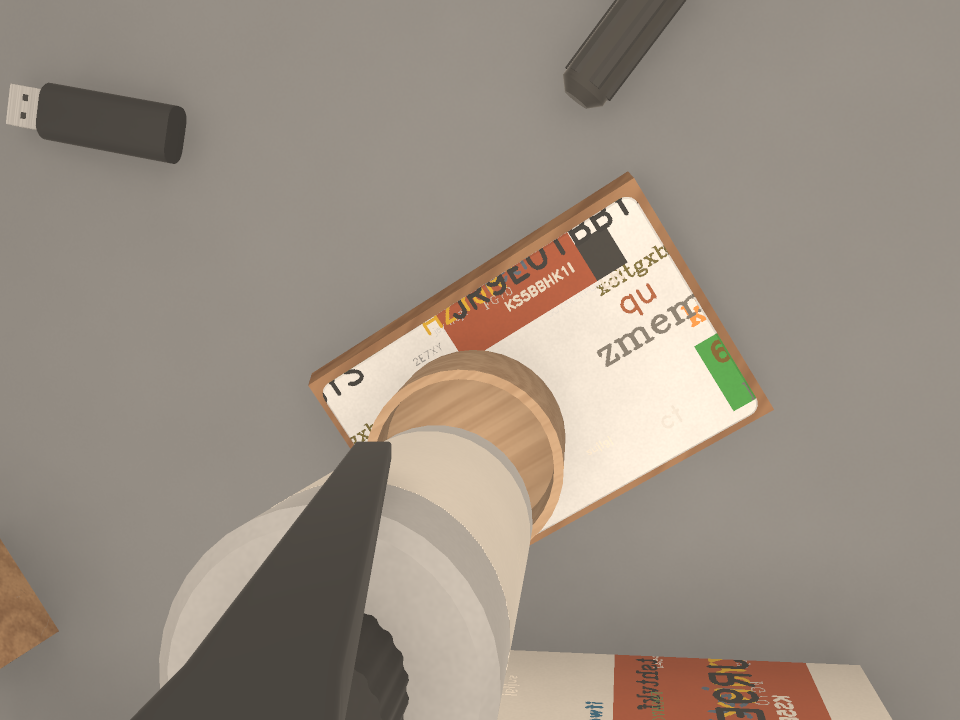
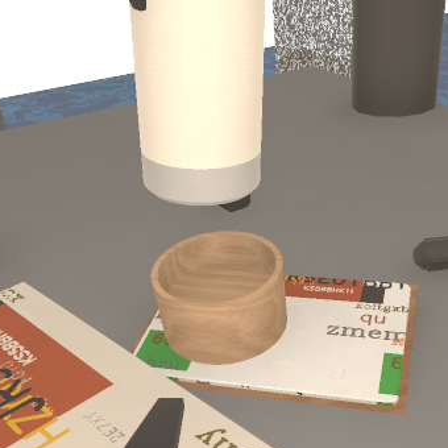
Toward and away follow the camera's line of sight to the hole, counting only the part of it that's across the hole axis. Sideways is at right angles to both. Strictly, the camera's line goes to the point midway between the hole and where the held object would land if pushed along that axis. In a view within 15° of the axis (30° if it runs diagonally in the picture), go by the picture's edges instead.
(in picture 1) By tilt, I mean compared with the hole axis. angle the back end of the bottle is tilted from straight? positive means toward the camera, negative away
+8.4°
